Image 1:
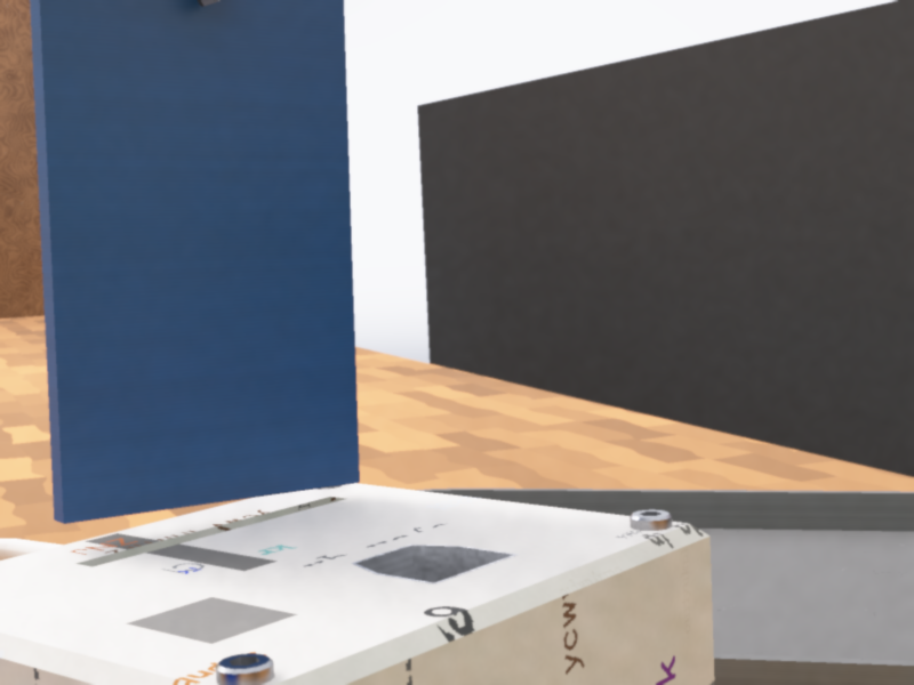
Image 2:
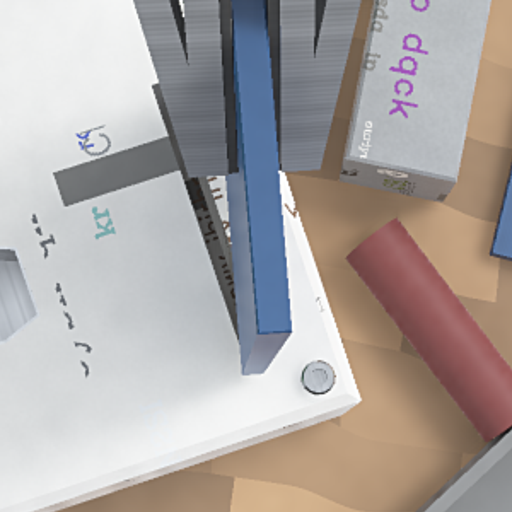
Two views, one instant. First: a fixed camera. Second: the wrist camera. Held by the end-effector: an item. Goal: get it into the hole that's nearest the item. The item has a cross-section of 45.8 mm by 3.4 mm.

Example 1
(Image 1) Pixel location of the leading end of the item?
[216, 500]
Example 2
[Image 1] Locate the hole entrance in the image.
[222, 528]
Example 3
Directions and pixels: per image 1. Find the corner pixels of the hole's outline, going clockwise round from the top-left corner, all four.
[74, 563], [330, 496], [348, 498], [92, 567]
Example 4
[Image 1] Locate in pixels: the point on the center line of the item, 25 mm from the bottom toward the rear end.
[209, 323]
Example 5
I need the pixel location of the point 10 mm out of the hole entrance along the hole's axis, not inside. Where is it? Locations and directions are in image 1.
[218, 456]
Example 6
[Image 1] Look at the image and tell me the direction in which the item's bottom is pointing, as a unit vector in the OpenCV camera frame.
[0.03, 1.00, 0.06]
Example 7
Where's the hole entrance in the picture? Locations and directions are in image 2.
[210, 222]
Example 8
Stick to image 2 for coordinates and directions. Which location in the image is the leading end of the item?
[240, 227]
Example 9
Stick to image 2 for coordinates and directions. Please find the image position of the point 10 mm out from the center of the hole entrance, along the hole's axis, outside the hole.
[208, 210]
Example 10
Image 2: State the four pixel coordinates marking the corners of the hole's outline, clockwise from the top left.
[151, 85], [173, 78], [268, 358], [246, 365]
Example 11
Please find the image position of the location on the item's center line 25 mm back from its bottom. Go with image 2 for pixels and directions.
[243, 200]
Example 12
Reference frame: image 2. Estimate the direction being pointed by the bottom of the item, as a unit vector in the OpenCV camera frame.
[-0.10, -0.05, 0.99]
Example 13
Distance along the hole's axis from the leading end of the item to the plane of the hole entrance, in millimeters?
3 mm
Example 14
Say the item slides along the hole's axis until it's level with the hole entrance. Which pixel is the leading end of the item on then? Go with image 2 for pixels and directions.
[240, 230]
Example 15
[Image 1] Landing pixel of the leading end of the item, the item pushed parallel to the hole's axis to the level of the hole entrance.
[217, 521]
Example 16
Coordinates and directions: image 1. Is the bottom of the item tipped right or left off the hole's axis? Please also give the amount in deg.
1° left
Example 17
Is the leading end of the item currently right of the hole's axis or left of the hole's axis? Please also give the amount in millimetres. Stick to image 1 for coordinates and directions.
1 mm left
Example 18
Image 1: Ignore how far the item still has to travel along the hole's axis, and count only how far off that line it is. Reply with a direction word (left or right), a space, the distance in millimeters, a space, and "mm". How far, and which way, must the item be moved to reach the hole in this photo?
right 1 mm
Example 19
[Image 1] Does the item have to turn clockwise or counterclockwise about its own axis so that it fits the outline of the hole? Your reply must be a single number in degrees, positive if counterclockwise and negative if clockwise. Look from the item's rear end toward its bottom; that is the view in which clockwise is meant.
14
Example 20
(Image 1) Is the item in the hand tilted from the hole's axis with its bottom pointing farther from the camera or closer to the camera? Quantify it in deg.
2° closer
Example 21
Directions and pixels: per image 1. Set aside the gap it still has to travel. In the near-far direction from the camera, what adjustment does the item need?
Move it nearer the camera.
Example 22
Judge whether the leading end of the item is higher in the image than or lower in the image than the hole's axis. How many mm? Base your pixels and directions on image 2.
1 mm lower
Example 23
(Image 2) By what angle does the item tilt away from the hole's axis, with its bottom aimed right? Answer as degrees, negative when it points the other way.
-1
